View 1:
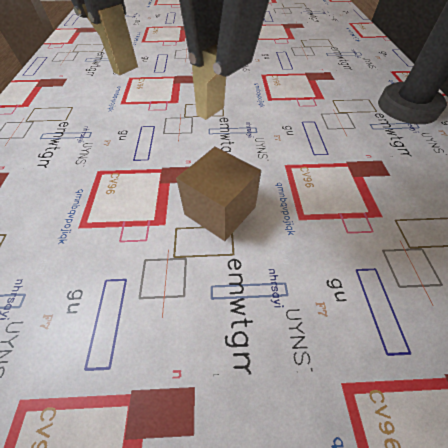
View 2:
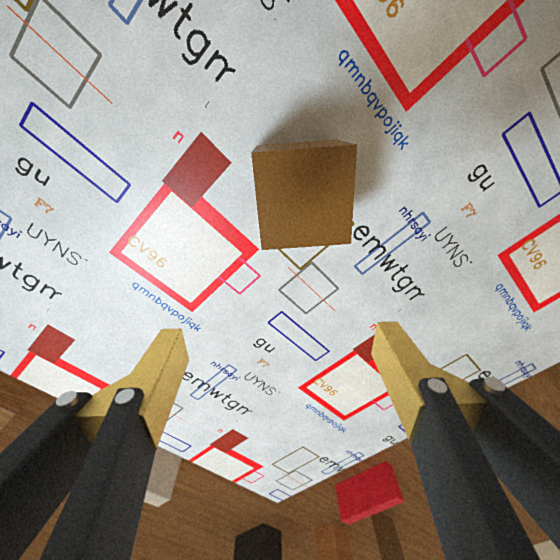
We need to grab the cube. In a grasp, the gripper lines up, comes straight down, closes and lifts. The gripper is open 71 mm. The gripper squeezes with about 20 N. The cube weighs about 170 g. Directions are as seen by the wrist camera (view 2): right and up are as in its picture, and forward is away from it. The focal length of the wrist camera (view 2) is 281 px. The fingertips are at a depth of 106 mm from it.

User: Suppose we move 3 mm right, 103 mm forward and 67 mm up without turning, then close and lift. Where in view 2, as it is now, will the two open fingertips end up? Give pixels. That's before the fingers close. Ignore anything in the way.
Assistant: (236, 222) and (332, 220)

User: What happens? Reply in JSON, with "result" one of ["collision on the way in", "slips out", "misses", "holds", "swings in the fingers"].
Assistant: {"result": "collision on the way in"}

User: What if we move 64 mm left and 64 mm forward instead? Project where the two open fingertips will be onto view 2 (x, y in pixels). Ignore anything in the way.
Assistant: (114, 320) and (232, 316)

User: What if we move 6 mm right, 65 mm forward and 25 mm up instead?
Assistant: (231, 278) and (347, 274)

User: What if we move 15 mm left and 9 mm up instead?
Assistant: (144, 320) and (333, 314)

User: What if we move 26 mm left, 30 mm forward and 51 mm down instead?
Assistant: (152, 437) and (299, 432)

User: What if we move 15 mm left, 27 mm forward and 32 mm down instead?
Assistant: (174, 400) and (323, 394)

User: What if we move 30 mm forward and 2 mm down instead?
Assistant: (206, 335) and (353, 330)

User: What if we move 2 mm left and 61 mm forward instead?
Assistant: (217, 321) and (336, 317)

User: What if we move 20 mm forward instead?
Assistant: (200, 334) and (359, 329)
